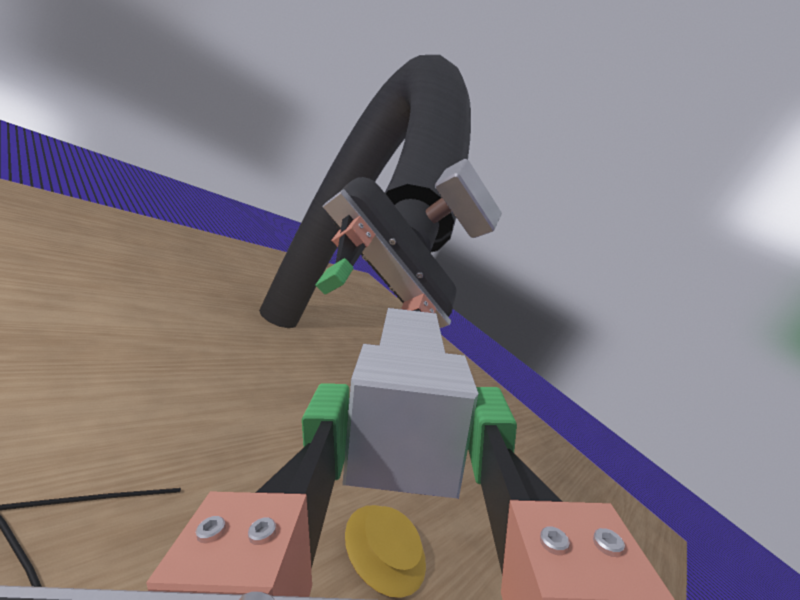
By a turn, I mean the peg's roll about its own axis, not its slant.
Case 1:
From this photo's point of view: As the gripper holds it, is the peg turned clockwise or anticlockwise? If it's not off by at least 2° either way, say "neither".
clockwise
